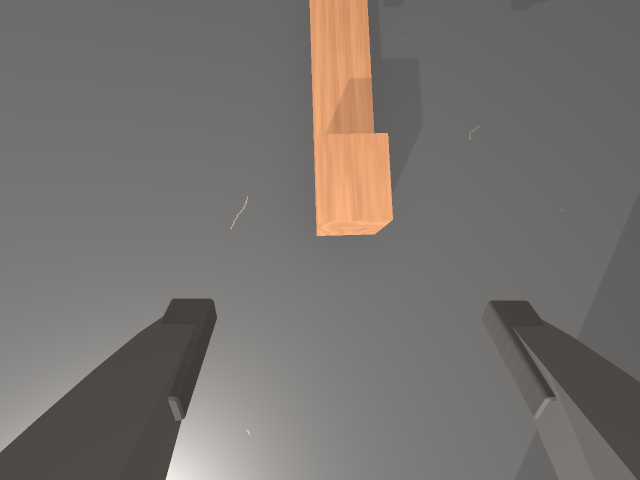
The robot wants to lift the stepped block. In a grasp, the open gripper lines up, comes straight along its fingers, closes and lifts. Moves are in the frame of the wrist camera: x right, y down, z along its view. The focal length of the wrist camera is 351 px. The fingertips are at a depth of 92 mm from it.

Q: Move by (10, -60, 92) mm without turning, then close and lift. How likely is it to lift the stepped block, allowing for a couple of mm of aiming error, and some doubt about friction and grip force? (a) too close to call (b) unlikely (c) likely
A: b

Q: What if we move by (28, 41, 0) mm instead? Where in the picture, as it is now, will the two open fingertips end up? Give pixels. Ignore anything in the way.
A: (323, 466) and (589, 466)

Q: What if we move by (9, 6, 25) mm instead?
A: (265, 313) and (475, 314)
